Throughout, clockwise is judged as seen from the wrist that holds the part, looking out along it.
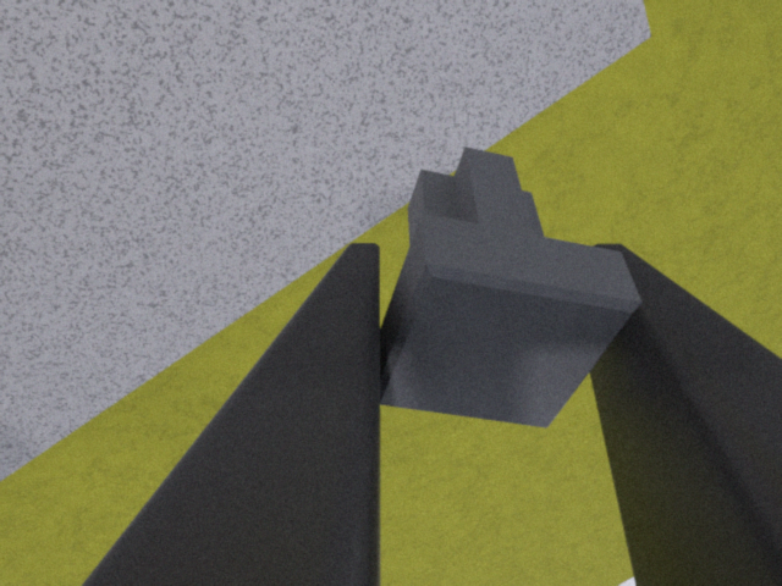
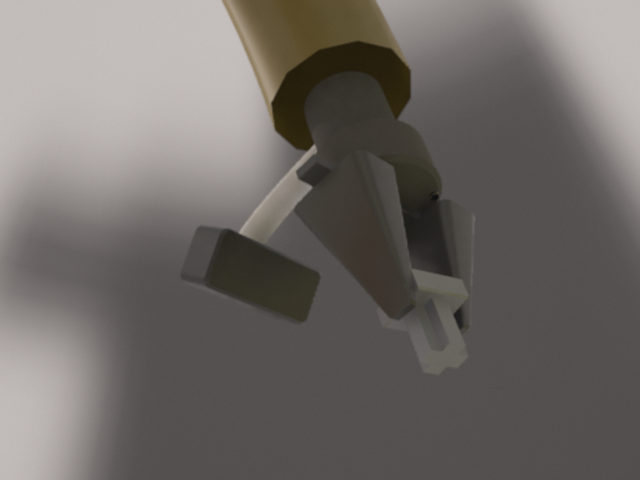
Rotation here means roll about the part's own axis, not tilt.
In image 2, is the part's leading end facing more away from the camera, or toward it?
toward
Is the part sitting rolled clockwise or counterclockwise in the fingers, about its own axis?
clockwise
